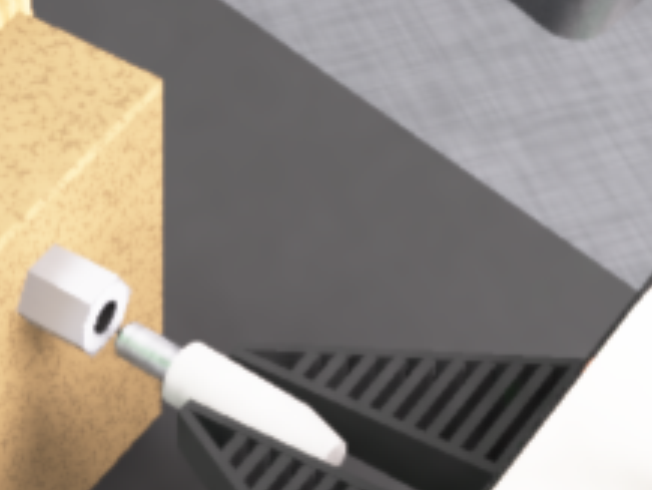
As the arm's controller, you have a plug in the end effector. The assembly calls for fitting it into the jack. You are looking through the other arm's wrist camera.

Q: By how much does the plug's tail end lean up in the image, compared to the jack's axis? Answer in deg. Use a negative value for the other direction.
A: -3
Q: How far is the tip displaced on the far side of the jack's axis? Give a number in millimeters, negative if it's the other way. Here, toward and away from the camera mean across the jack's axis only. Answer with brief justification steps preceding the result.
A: Tip at [123, 336], jack at [105, 317]
Gap along the axis ≈ 3.0 mm
Pushed straight in, it lands at [105, 327]
Its miss has a component of 5.5 px away from the camera
Scale that way ≈ 2.86 px/mm
Offset = 5.5 / 2.86 = 1.9 mm
So: 1.9
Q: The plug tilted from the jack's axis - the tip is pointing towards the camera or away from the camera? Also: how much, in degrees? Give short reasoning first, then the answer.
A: If it were straight, the plug would be seen about 67° from end-on
It's seen about 63° from end-on
Its tail end leans 67 - 63 = 4° towards the camera, so its tip points away from the camera
So: 4 degrees away
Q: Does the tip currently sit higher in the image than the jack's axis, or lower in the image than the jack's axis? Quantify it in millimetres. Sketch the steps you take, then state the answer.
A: Tip at [123, 336], jack at [105, 317]
Gap along the axis ≈ 3.0 mm
Pushed straight in, it lands at [105, 327]
Its miss has a component of 8.9 px down in the image
Scale that way ≈ 7.12 px/mm
Offset = 8.9 / 7.12 = 1.2 mm
So: 1.2 mm lower
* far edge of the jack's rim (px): [112, 321]
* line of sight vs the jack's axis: 66 degrees
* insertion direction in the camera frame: [-0.81, -0.48, 0.34]
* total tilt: 4 degrees
